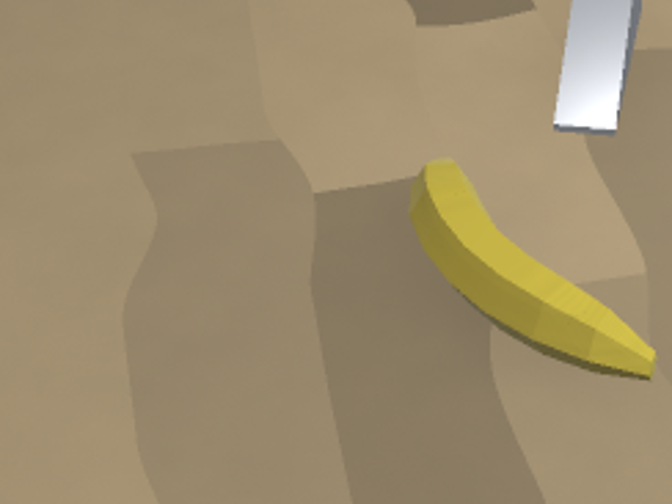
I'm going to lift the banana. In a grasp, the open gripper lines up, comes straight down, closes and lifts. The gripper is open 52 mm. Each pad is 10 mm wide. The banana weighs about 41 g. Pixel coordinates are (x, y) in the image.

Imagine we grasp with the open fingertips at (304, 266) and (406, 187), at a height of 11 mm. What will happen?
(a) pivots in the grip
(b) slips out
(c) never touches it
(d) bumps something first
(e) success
d
